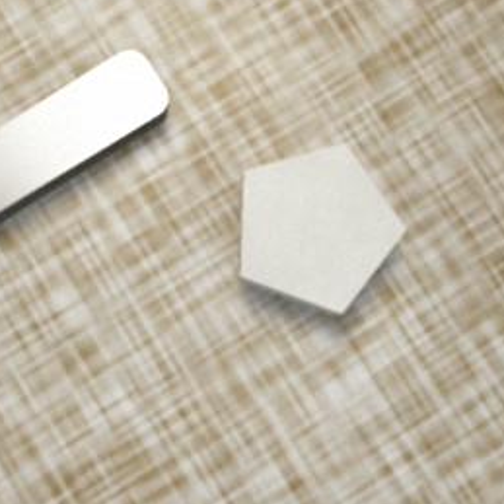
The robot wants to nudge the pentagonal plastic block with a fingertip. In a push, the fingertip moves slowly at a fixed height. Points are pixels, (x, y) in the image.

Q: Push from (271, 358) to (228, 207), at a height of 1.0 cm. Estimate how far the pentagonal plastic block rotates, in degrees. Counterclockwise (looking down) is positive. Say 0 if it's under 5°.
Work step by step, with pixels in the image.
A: In the image, it goes mostly up.
The center of mass is at (311, 229).
The push's line passes left of the center of mass.
Pushing up, left of the center of mass, turns it clockwise.
Answer: -40
